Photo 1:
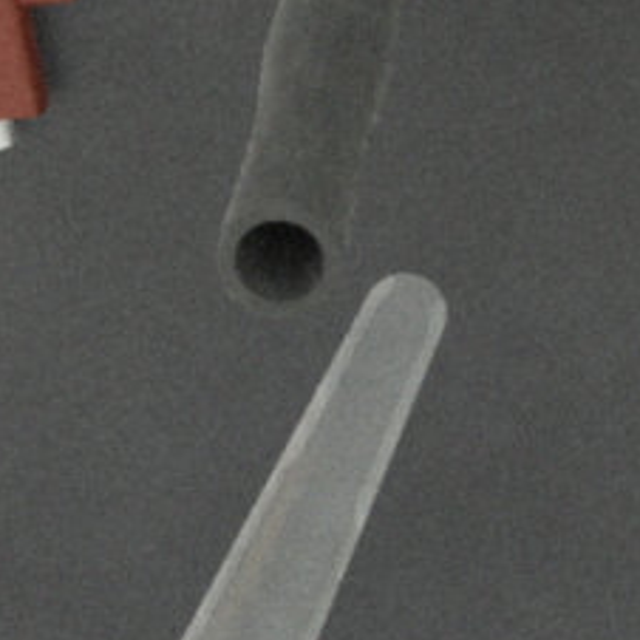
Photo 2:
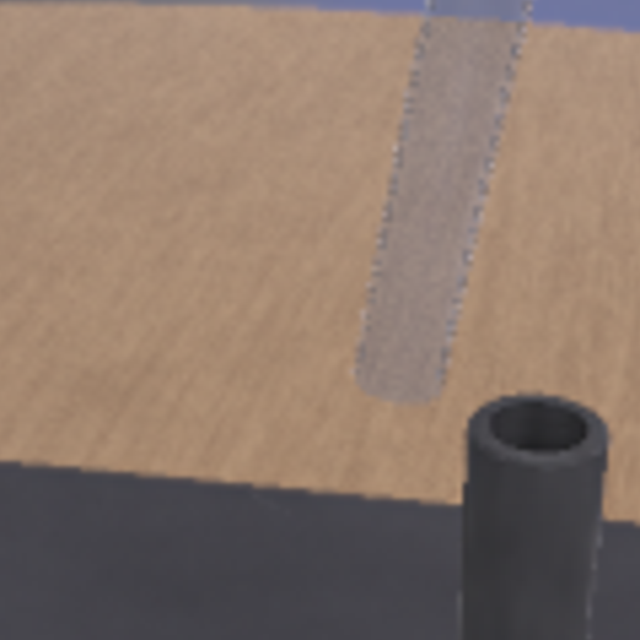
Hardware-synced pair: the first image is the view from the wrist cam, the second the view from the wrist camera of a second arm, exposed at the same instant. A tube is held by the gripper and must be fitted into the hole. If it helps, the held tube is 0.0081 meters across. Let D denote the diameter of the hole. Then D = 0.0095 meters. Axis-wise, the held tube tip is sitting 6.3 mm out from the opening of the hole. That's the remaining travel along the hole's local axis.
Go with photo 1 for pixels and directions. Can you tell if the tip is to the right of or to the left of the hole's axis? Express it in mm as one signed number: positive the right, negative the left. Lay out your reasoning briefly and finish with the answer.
Tip at [406, 311], hole at [279, 261]
Gap along the axis ≈ 6.3 mm
Pushed straight in, it lands at [408, 284]
Its miss has a component of 131.6 px to the right
Scale that way ≈ 9.63 px/mm
Offset = 131.6 / 9.63 = 13.7 mm
Answer: +13.7
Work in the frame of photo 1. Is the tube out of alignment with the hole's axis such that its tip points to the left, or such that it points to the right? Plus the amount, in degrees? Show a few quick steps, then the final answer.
Tip at [406, 311]
50 mm back along its center line: [301, 532]
If it were straight, that would be at [377, 609]
The difference has a component of 87.7 px to the left
At about 13.22 px/mm, that's 87.7 / 13.22 = 6.6 mm
Its tail end leans asin(6.6 / 50) = 8° that way, so its tip points to the right
Answer: 8° right
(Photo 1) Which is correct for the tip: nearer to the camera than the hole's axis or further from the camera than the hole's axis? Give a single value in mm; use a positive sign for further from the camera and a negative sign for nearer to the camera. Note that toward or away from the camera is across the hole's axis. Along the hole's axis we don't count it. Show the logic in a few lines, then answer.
Photo 1: tip at [406, 311], hole at [279, 261]
Photo 2: tip at [397, 379], hole at [538, 426]
Let g be the gap along the axis, d the offset away from photo 1's camera, and s the offset to the right in photo 1
s ≈ 13.7 mm
In photo 1 it looks 1.9 mm out along the axis: 0.44 g + 0.89 d - 0.07 s = 1.9
In photo 2 it looks 3.2 mm out along the axis: 0.87 g + 0.46 d - 0.17 s = 3.2
Solving: g = 6.3 mm, d = 0.1 mm
Answer: +0.1
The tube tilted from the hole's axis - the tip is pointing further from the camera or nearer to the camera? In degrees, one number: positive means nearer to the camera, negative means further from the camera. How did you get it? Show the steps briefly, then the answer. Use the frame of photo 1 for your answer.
Tip at [406, 311]
50 mm back along its center line: [301, 532]
If it were straight, that would be at [377, 609]
The difference has a component of 56.8 px nearer to the camera
At about 10.7 px/mm, that's 56.8 / 10.7 = 5.3 mm
Its tail end leans asin(5.3 / 50) = 6° that way, so its tip points further from the camera
Answer: -6
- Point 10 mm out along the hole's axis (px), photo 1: [268, 304]
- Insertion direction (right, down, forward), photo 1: [0.17, -0.49, 0.86]
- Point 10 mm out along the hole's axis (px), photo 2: [546, 329]
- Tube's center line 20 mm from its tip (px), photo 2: [440, 175]
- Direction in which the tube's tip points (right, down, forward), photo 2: [-0.21, 0.76, 0.61]
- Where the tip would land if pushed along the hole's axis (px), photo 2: [396, 440]
